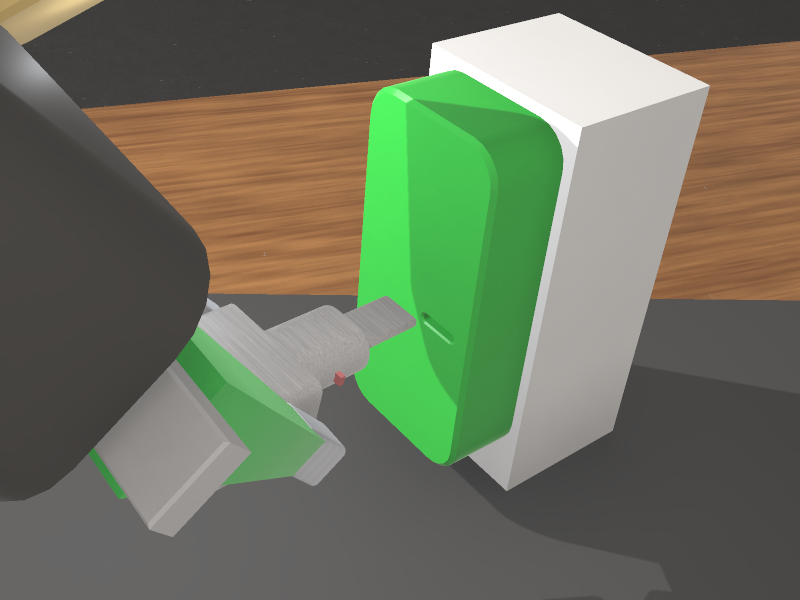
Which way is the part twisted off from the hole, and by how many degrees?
Clockwise, 6°

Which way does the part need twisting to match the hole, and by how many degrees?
Counterclockwise, 6°

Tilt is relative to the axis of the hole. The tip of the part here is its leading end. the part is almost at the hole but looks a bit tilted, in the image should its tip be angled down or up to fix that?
its tip should be angled down.

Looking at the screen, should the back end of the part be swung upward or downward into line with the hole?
upward

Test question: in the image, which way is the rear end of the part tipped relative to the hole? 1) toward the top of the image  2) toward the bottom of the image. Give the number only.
2

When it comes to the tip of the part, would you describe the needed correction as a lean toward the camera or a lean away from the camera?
Toward

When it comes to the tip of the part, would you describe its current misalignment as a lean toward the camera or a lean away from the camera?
Away

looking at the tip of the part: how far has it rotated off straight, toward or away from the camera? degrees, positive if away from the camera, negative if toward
+9°

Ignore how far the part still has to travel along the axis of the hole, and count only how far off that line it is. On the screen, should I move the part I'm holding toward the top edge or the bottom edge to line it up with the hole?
bottom

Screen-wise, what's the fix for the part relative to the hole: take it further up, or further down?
Take it further down on the screen.

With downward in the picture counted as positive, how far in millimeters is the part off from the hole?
-7.7 mm
